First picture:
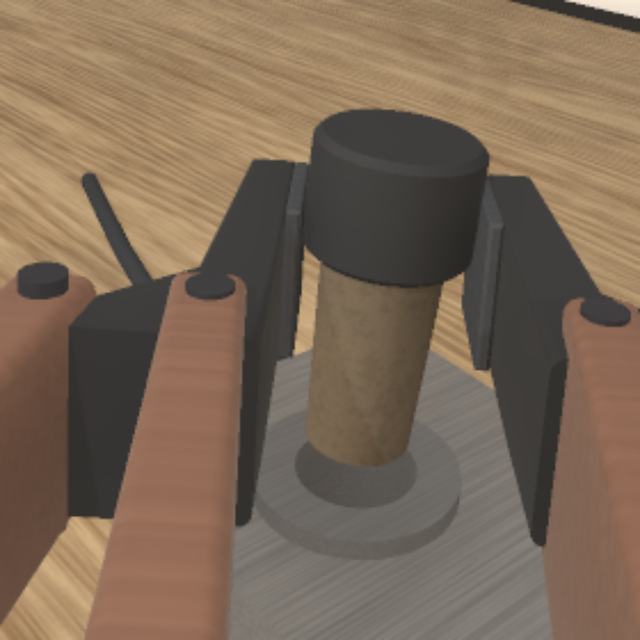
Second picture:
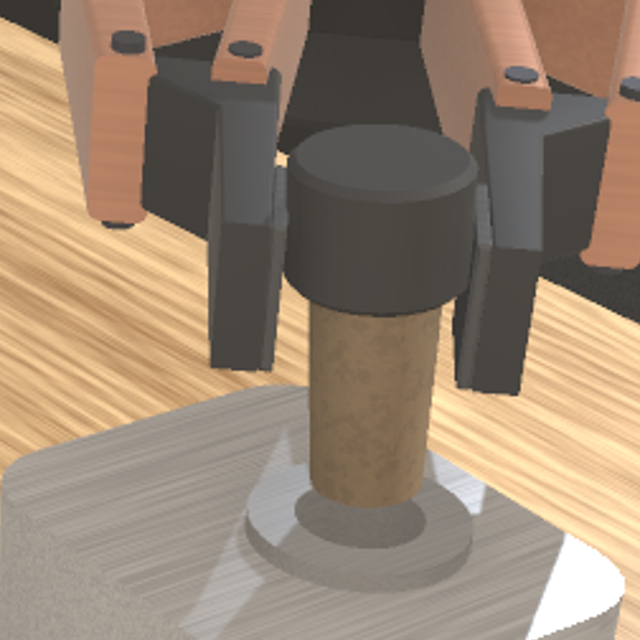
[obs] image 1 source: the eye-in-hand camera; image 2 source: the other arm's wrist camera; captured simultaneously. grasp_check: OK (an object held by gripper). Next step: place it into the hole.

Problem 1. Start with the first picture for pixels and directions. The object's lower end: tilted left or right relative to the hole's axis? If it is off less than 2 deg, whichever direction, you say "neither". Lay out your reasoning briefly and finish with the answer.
Lower end at [357, 433]
30 mm back along its center line: [388, 228]
If it were straight, that would be at [373, 228]
The difference has a component of 15.4 px right
At about 7.87 px/mm, that's 15.4 / 7.87 = 2.0 mm
Its tail end leans asin(2.0 / 30) = 4° that way, so its lower end points left
=> Left
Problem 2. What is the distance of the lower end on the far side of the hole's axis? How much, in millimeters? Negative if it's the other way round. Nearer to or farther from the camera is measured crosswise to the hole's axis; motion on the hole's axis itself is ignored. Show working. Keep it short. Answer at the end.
The first picture: lower end at [357, 433], hole at [356, 466]
The second picture: lower end at [366, 479], hole at [360, 515]
Let g be the gap along the axis, d the offset away from the first picture's camera, and s the offset to the right in the first picture
s ≈ -0.2 mm
In the first picture it looks 4.1 mm out along the axis: 0.8 g + 0.6 d = 4.1
In the second picture it looks 4.4 mm out along the axis: 0.87 g - 0.49 d - 0.01 s = 4.4
Solving: g = 5.1 mm, d = 0.1 mm
=> +0.1
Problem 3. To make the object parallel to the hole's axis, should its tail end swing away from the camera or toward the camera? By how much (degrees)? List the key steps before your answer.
If it were straight, the object would be seen about 55° from end-on
It's seen about 56° from end-on
Its tail end leans 56 - 55 = 1° away from the camera, so its lower end points toward the camera
=> Toward, 1 deg
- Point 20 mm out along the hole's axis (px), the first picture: [366, 334]
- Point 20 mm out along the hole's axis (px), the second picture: [378, 371]
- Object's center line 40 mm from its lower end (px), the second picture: [381, 177]
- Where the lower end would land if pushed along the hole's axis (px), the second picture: [361, 515]
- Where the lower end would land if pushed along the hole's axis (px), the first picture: [354, 465]
